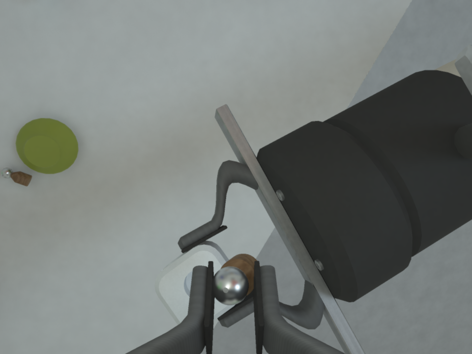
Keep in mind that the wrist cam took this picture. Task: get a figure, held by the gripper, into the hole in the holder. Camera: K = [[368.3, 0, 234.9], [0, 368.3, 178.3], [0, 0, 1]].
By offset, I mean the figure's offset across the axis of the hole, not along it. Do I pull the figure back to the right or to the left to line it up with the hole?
left
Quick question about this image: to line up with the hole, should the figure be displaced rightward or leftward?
It should be displaced leftward.
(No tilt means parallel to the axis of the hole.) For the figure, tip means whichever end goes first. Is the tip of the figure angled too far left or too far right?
Too far right
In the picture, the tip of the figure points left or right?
right
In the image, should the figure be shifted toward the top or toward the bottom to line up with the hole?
Toward the bottom
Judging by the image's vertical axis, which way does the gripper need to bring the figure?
Down
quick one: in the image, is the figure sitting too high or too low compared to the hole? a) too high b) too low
a
